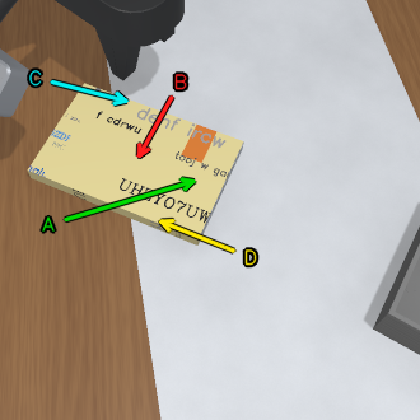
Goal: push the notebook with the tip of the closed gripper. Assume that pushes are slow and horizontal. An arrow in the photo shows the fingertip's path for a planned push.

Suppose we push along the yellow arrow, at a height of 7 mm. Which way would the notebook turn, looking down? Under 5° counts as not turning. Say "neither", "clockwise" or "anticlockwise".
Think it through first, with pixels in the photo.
The push goes from (233, 250) to (161, 221).
In the photo, it goes mostly left.
The center of mass is at (137, 159).
The push's line passes below the center of mass.
Pushing left, below the center of mass, turns it clockwise.
Answer: clockwise
